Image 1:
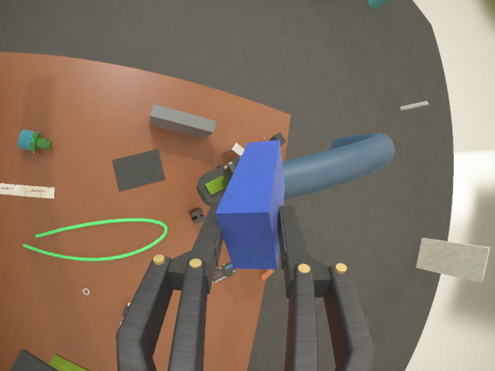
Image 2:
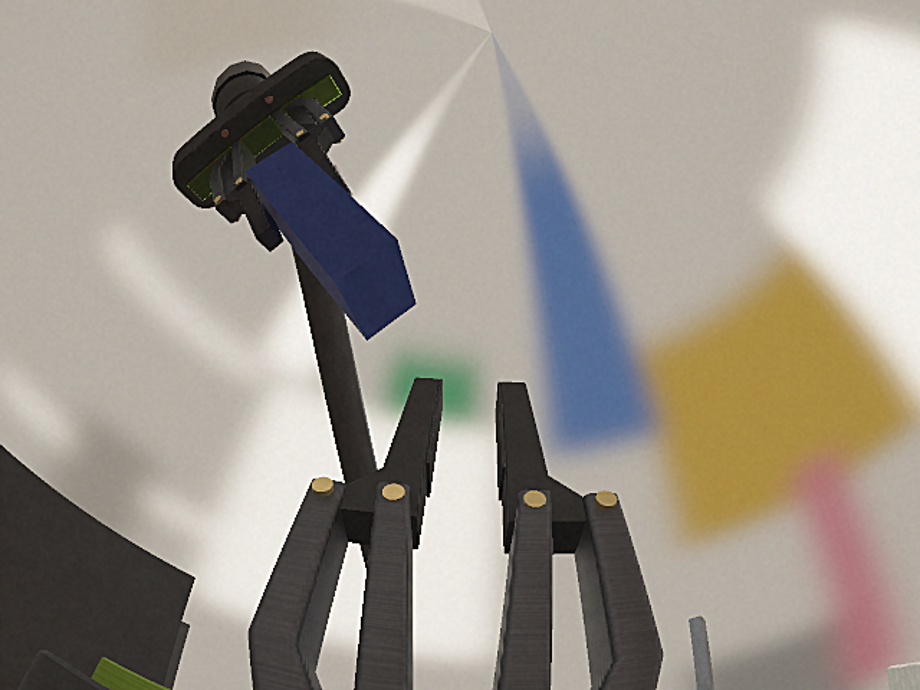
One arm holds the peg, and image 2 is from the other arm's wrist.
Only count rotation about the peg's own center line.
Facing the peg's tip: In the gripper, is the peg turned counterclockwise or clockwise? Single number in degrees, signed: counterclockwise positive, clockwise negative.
-11

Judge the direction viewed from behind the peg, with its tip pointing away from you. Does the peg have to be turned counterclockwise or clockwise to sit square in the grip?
Clockwise

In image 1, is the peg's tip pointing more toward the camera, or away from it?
Away

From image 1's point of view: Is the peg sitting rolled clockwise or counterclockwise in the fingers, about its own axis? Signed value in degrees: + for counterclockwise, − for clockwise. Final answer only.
+11
